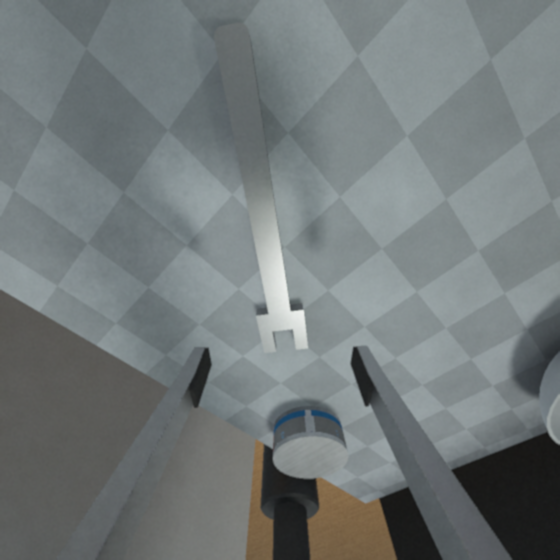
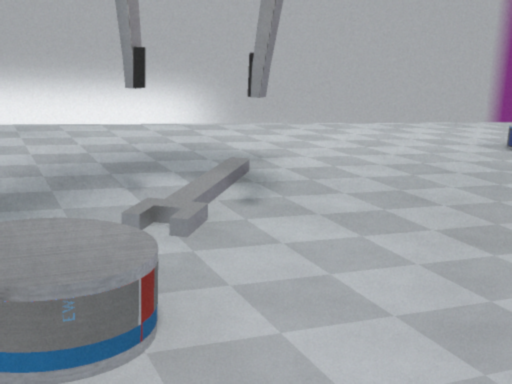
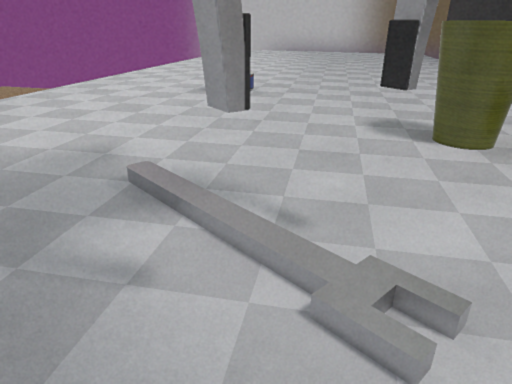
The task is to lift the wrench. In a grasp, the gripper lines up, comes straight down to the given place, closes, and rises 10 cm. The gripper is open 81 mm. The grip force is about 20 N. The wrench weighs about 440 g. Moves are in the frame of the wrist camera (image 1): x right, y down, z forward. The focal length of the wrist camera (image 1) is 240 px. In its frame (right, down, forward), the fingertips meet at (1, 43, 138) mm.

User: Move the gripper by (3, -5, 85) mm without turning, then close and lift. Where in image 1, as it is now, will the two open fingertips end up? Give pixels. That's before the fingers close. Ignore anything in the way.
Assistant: (240, 321) and (327, 320)

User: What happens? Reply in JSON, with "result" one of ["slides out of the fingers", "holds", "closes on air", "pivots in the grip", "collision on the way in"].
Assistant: {"result": "pivots in the grip"}
